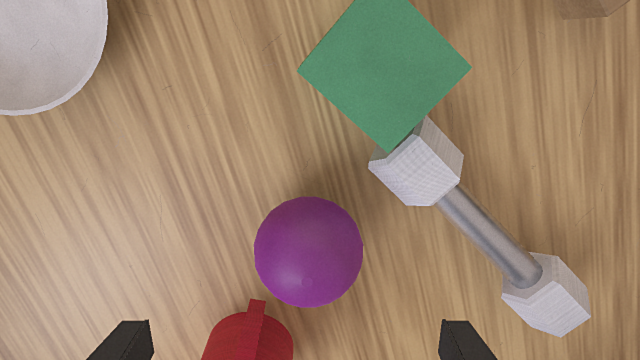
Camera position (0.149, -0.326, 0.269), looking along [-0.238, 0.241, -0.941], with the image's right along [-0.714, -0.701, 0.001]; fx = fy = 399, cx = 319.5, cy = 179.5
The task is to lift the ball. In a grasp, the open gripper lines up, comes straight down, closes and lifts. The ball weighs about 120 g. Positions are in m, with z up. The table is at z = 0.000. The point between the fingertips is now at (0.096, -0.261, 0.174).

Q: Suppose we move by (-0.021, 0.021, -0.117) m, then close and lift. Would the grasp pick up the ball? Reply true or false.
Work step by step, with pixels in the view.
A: Open fingertips: (236, 237) and (379, 237)
Their height above the table: 0.057 m
Way in: clear.
The fingers overlap it by 0.012 m from their tips.
They meet a corner or a slope.
That's too steep for friction to hold.
Answer: false
